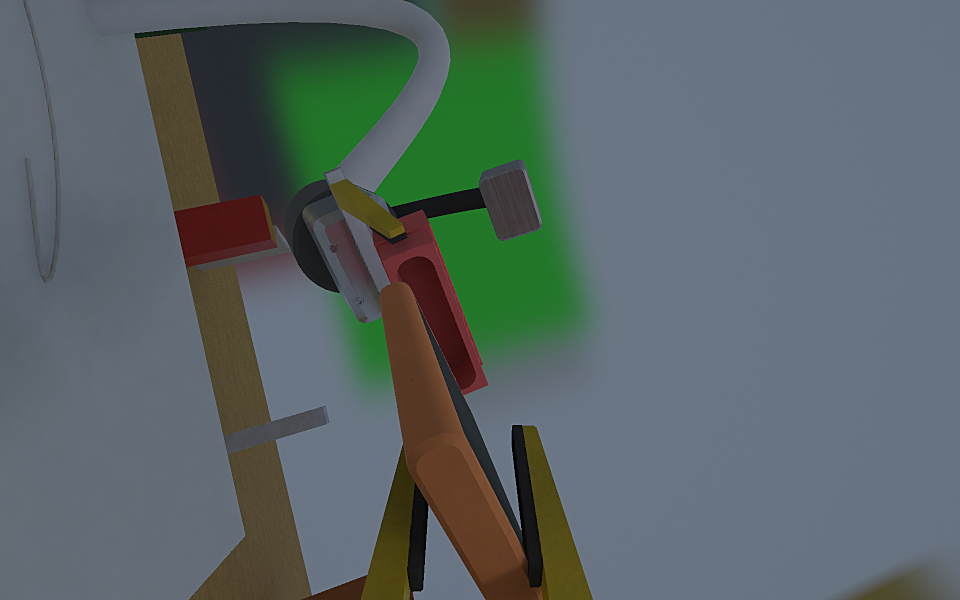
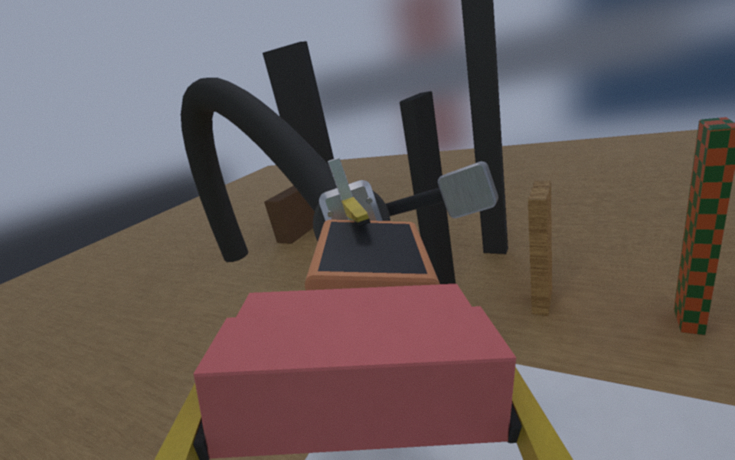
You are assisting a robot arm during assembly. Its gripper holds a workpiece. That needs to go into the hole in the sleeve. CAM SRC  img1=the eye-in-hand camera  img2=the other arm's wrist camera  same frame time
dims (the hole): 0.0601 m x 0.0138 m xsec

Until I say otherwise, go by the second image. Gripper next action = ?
Tilt the workpiece's tail end 2.6 degrees to the left, pivoting on its leading end. Twist it 3.2 degrees clockwise, as seen from its tail end. Shift the workpiece 7.2 mm to the left and 6.3 mm toward the viewer. Then slide it straight in.
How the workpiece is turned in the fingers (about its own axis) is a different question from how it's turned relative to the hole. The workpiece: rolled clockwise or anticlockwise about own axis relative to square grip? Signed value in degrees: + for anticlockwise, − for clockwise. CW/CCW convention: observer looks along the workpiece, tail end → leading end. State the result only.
+20.9
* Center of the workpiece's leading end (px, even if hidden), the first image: [428, 358]
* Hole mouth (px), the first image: [439, 328]
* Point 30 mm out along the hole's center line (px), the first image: [452, 368]
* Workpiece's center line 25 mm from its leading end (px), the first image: [441, 400]
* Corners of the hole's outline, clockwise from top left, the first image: [392, 265], [428, 251], [479, 382], [448, 395]
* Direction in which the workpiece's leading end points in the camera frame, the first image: [-0.23, -0.33, 0.92]
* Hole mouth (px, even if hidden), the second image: [355, 315]
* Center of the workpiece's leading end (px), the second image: [372, 288]
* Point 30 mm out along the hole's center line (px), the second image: [353, 277]
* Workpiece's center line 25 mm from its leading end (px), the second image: [371, 263]
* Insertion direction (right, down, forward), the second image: [0.04, 0.28, -0.96]
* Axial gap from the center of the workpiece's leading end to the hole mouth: 31.1 mm
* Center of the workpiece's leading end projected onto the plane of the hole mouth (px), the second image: [378, 330]
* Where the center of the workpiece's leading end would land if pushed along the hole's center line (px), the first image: [417, 317]
